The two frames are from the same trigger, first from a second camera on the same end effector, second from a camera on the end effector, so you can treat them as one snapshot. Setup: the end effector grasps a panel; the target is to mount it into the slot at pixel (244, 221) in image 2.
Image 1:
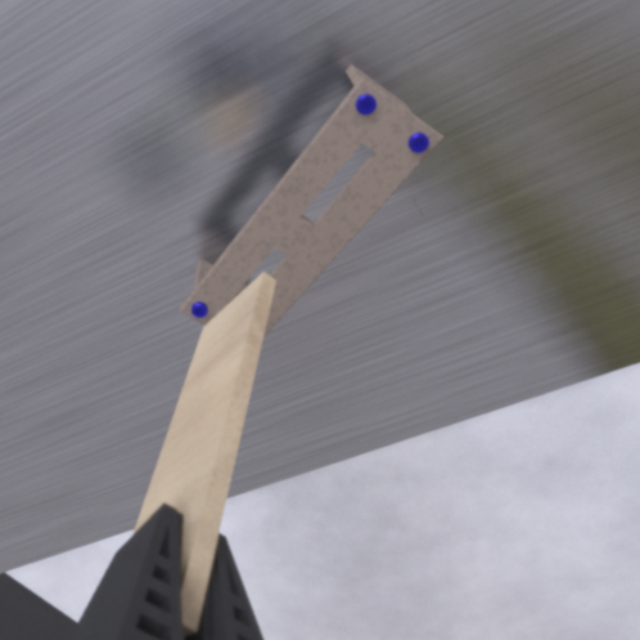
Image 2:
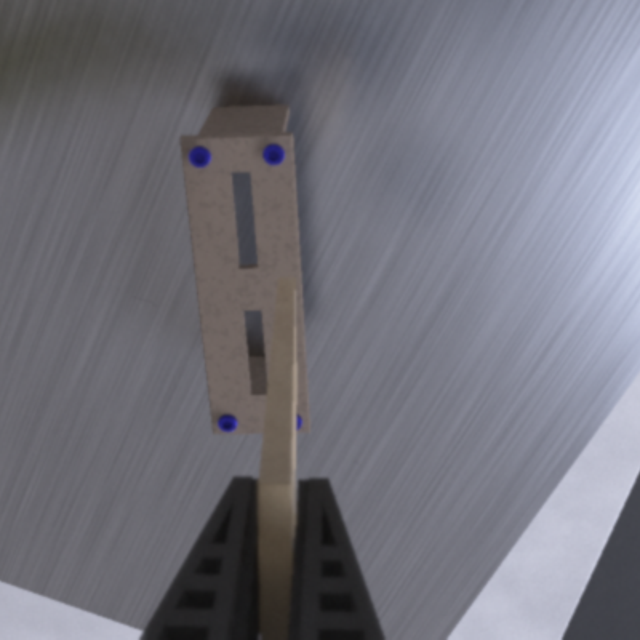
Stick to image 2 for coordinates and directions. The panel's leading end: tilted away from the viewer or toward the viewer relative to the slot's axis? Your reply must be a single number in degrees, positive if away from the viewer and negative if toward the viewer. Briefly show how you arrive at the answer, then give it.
If it were straight, the panel would be seen about 33° from end-on
It's seen about 21° from end-on
Its rear end leans 33 - 21 = 12° toward the viewer, so its leading end points away from the viewer
Final answer: 12
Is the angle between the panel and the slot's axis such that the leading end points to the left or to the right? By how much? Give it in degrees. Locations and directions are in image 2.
1 degree left
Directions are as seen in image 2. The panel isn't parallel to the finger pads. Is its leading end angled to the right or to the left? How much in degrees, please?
3 degrees left
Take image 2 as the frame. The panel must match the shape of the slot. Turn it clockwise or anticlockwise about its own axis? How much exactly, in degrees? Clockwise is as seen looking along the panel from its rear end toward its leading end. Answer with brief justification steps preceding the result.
Across its leading end, its midline runs from [278, 334] to [296, 334]
Matched to the slot, that would run from [278, 335] to [296, 334]
So it's rolled about 2° clockwise
Final answer: 2 degrees anticlockwise
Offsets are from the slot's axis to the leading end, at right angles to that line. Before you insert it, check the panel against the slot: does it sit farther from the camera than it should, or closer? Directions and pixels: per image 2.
Farther
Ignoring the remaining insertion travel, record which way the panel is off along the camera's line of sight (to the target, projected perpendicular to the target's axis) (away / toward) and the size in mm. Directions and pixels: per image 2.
Away, 8.0 mm
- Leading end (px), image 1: [238, 304]
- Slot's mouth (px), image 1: [255, 283]
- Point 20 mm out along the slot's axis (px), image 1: [255, 314]
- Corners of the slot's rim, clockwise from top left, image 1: [274, 247], [288, 256], [237, 316], [223, 308]
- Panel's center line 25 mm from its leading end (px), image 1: [220, 367]
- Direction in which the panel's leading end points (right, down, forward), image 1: [0.23, -0.59, 0.78]
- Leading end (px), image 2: [287, 334]
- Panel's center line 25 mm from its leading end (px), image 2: [285, 376]
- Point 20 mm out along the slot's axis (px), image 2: [235, 252]
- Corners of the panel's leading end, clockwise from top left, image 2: [278, 277], [295, 277], [296, 390], [279, 391]
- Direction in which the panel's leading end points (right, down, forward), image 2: [-0.02, -0.15, 0.99]
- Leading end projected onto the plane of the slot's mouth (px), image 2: [297, 256]
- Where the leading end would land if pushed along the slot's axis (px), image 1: [240, 237]
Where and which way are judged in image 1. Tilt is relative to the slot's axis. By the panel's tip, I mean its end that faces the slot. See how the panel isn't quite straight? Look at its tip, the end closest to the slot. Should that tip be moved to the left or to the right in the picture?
Left
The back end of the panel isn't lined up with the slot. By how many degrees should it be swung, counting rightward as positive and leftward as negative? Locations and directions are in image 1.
+10°
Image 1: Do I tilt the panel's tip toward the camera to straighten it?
No.
